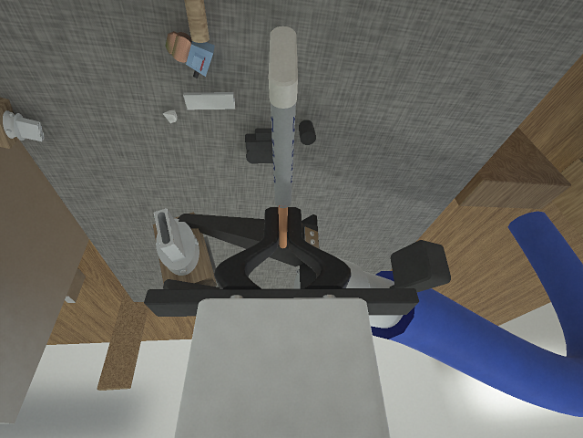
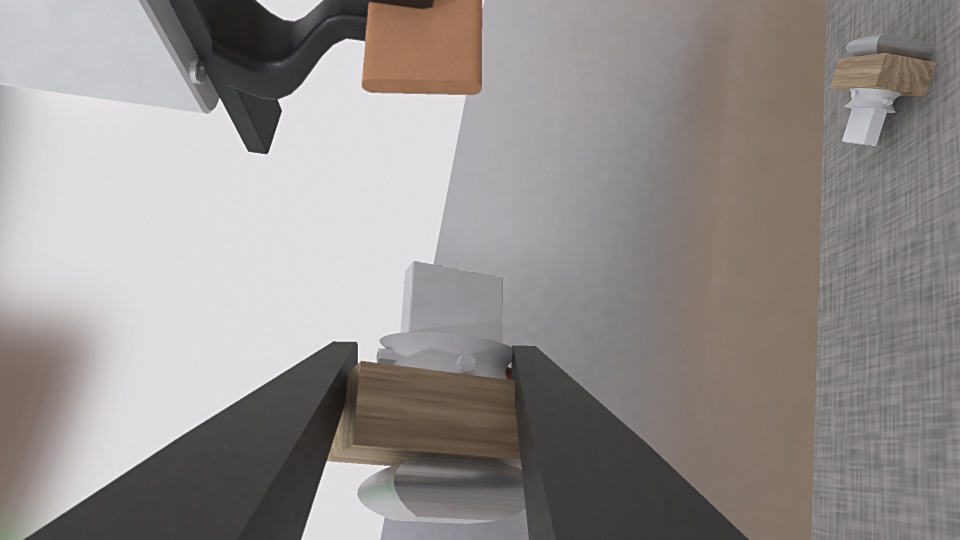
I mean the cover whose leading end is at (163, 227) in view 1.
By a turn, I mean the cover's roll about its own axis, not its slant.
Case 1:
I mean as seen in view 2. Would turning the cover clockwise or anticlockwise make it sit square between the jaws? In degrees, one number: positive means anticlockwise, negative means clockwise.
+21

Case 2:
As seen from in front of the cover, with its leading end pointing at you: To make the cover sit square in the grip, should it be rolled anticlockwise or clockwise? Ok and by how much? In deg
Clockwise, 21°

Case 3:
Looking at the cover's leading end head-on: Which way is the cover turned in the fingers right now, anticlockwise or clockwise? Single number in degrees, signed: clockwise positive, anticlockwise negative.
-21

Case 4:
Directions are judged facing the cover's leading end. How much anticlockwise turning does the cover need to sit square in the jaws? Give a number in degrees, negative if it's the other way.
-21
